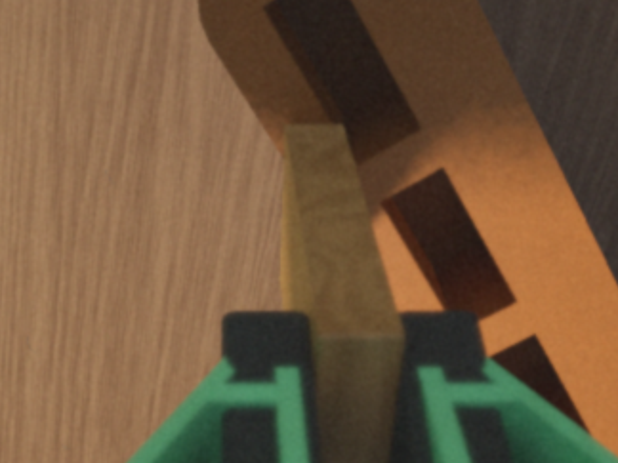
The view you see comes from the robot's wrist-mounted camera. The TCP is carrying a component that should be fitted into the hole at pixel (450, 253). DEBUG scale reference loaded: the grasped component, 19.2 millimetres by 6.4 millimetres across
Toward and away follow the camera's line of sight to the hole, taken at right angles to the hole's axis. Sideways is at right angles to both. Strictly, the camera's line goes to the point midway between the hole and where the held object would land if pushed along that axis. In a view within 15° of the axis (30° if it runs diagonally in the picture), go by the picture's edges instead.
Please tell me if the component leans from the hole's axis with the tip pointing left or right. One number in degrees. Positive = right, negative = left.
0.0

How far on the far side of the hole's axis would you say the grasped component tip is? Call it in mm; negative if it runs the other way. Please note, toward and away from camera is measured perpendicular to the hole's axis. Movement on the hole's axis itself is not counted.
-12.6

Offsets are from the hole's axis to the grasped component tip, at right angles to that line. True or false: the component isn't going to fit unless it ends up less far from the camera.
False

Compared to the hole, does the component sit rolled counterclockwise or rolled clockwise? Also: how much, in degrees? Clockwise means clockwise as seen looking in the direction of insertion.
32.5° clockwise

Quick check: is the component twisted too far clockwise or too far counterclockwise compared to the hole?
clockwise

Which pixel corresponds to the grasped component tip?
(309, 204)

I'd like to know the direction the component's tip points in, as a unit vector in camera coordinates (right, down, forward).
[-0.01, -0.54, 0.84]

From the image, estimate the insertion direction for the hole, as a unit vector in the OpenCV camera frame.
[-0.01, -0.54, 0.84]

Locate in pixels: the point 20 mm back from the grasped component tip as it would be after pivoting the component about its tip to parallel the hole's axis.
(324, 285)

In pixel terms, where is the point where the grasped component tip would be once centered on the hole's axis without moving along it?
(452, 258)

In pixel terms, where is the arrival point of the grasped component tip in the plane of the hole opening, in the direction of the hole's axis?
(308, 199)

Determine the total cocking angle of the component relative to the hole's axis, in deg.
0.0
